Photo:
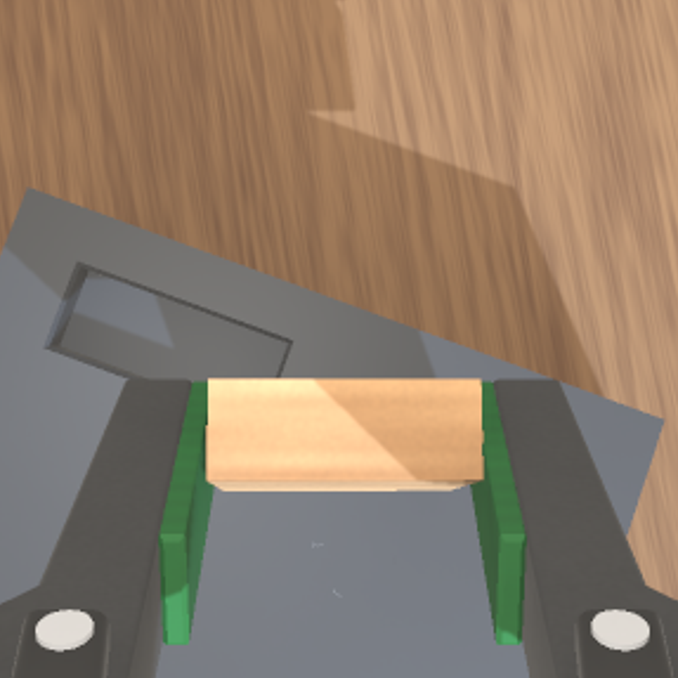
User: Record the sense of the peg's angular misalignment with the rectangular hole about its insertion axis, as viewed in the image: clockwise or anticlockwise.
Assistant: anticlockwise
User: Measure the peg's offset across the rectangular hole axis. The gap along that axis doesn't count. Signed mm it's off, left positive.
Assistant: -21.8 mm
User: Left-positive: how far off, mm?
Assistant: -21.8 mm
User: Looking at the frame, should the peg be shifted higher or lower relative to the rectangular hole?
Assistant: Higher
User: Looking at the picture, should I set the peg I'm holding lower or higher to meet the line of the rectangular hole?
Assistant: higher
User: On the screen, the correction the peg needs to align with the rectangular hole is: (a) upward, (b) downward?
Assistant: (a) upward
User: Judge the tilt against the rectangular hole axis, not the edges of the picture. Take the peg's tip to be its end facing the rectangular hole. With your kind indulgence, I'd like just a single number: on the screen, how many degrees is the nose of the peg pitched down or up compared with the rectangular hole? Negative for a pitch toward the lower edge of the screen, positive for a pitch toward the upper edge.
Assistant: -7°
